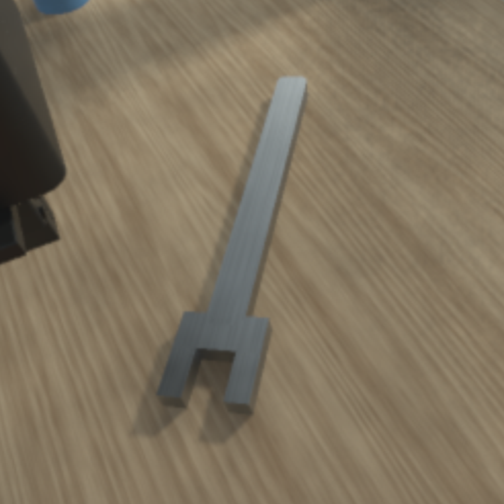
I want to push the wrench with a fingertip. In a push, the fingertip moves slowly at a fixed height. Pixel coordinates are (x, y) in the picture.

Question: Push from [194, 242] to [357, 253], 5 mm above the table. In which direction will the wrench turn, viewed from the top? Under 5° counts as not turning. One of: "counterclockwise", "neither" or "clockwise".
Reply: counterclockwise
